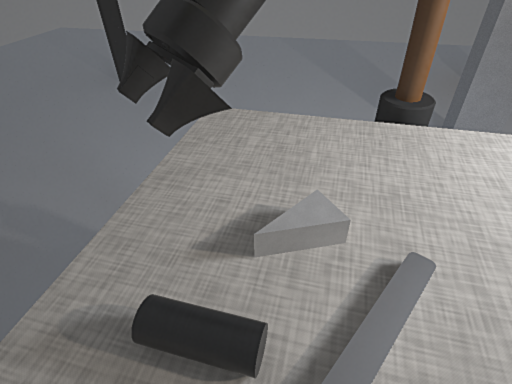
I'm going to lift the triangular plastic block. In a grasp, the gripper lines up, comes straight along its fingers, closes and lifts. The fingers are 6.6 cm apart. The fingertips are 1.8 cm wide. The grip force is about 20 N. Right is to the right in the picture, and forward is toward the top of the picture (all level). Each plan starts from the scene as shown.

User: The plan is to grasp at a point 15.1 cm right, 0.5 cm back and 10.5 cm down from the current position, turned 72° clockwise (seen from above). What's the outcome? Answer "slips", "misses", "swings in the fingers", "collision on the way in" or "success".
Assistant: slips

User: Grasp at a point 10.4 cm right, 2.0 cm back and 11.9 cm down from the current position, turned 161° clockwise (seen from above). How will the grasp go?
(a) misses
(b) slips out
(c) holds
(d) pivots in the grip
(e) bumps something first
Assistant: c

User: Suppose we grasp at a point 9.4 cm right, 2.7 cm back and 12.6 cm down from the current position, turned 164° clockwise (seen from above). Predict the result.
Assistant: It's held firmly, and lifts cleanly.

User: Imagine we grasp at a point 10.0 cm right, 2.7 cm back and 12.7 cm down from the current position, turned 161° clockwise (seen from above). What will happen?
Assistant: It's held firmly, and lifts cleanly.
